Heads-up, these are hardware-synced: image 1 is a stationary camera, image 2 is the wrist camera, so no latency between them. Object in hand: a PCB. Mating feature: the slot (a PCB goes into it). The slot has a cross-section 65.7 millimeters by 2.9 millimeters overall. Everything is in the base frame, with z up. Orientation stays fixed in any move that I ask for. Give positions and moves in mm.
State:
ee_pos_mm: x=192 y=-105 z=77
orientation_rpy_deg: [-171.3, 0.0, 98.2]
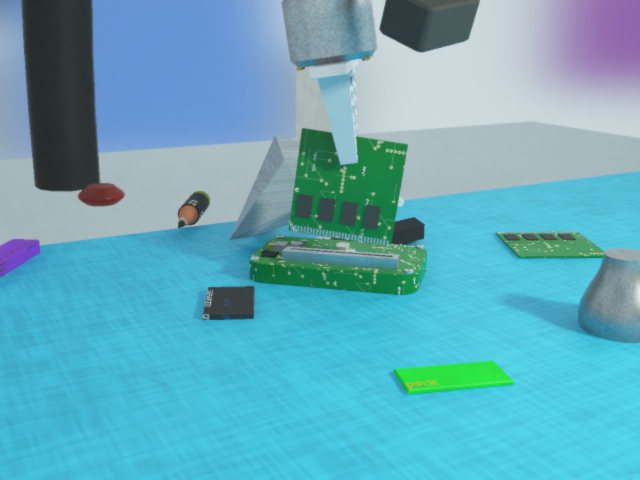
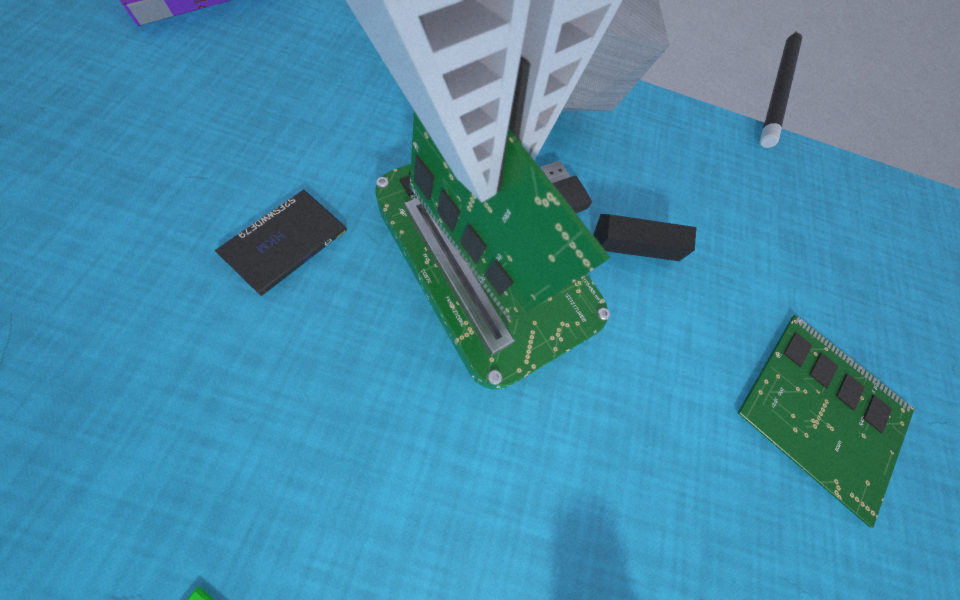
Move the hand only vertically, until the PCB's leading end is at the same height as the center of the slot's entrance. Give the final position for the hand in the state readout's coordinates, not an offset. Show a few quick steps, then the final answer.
Now at x=192 y=-105 z=77
Move by x=0 y=0 z=-9
x: 192 + 0 = 192
y: -105 + 0 = -105
z: 77 - 9 = 68
So: x=192 y=-105 z=68
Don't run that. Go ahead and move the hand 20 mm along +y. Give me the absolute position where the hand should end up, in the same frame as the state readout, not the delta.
x=192 y=-85 z=77
